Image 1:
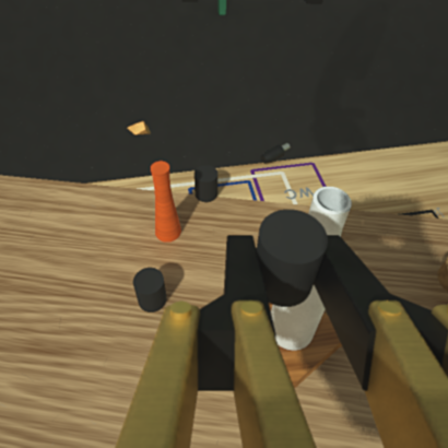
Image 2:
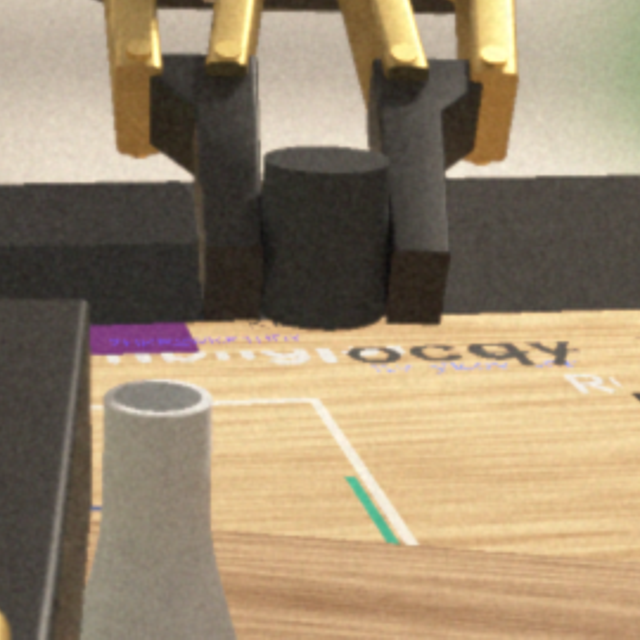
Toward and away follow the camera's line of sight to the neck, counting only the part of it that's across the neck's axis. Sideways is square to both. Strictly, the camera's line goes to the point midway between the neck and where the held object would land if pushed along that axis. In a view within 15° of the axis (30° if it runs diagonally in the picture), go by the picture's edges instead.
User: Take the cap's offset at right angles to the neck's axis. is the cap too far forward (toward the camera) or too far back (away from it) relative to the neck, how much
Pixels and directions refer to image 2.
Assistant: too far back, 37.7 mm
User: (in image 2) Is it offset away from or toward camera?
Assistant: Away
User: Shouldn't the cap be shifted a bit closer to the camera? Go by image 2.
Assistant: Yes
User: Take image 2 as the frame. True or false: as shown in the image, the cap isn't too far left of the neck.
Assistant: True
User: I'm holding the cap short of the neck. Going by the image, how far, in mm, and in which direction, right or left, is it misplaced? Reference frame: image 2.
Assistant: 23.3 mm, right
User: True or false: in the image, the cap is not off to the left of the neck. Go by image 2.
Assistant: True
